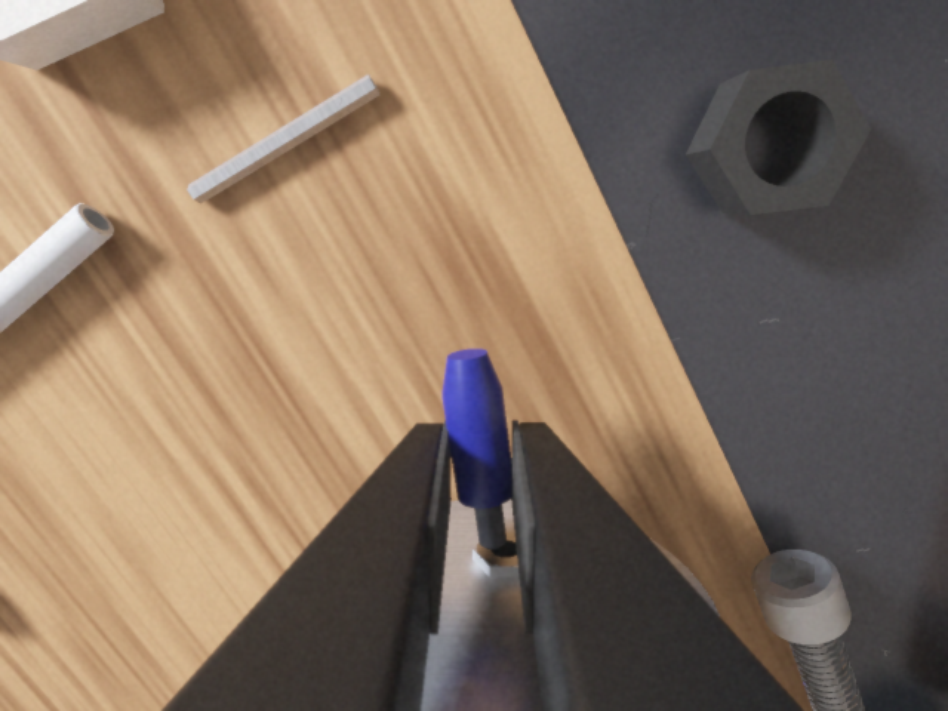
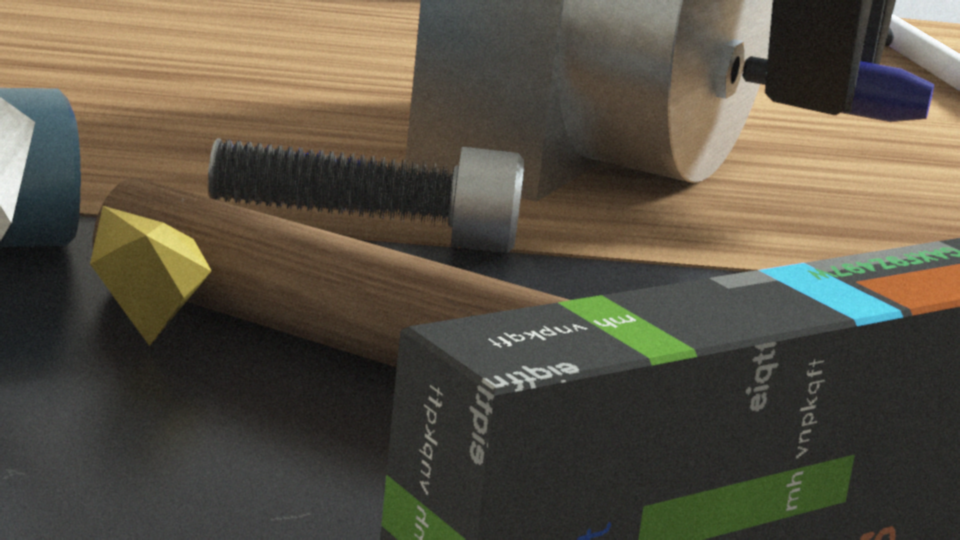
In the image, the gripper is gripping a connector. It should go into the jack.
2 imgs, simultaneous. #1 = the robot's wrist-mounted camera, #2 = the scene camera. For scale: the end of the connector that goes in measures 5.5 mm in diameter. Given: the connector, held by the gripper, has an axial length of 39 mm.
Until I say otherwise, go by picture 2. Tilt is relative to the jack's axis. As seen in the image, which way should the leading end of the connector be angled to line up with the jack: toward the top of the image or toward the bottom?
top
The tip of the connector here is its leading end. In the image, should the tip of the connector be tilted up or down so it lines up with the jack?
up
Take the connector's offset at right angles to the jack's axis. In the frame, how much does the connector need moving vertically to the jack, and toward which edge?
1 mm, toward the bottom edge
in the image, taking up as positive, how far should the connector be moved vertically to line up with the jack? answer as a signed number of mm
-1 mm
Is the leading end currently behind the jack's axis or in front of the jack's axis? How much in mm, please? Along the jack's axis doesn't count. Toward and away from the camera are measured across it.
Behind, 2 mm
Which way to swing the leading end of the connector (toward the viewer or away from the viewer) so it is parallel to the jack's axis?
Away
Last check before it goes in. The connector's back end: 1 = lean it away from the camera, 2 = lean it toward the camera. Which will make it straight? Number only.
2
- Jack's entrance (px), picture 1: [505, 548]
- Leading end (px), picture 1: [493, 543]
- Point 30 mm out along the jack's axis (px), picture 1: [506, 404]
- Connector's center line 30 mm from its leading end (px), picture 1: [473, 399]
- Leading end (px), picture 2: [744, 68]
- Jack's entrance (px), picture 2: [735, 70]
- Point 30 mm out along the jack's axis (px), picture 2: [875, 99]
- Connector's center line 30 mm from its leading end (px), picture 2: [887, 94]
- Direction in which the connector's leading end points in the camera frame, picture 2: [-0.94, -0.21, 0.26]
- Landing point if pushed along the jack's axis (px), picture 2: [738, 66]
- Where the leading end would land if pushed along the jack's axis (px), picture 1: [493, 549]
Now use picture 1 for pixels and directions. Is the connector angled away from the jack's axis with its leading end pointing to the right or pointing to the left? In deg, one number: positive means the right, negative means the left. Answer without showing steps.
+7
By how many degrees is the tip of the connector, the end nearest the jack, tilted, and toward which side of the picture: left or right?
7° to the right
